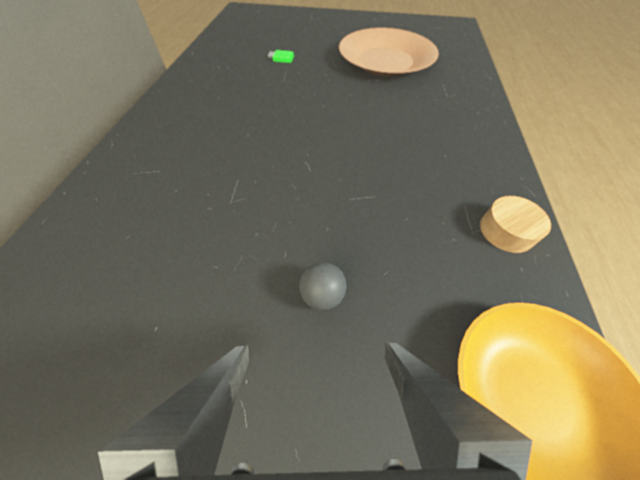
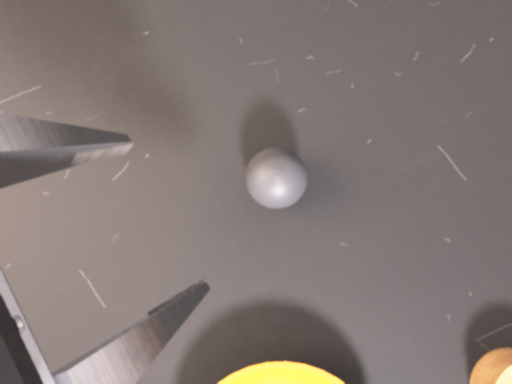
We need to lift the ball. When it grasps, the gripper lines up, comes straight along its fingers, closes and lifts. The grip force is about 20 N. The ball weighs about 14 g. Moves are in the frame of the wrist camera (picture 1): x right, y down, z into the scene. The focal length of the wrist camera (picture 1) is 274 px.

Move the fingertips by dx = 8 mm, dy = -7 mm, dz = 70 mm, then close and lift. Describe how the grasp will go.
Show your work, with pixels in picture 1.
Open fingertips: (284, 305) and (373, 303)
Their height above the table: 12 mm
Way in: clear.
The fingers overlap it by 10 mm from their tips.
They meet a corner or a slope.
That's too steep for friction to hold.
Answer: It slips out as the fingers close.

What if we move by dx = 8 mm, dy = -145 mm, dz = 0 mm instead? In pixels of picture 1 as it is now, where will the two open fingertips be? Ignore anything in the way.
(265, 52) and (401, 51)

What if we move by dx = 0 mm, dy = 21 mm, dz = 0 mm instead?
(249, 396) and (385, 392)

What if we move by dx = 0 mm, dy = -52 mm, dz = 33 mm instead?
(262, 244) and (372, 243)

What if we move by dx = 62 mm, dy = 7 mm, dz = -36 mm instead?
(397, 416) and (582, 412)

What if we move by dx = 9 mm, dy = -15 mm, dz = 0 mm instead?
(267, 321) and (403, 318)

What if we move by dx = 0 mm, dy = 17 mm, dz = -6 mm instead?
(246, 396) and (388, 392)

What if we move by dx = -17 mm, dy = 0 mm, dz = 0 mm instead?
(213, 353) and (350, 350)

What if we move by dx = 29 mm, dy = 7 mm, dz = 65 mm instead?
(312, 325) and (404, 324)
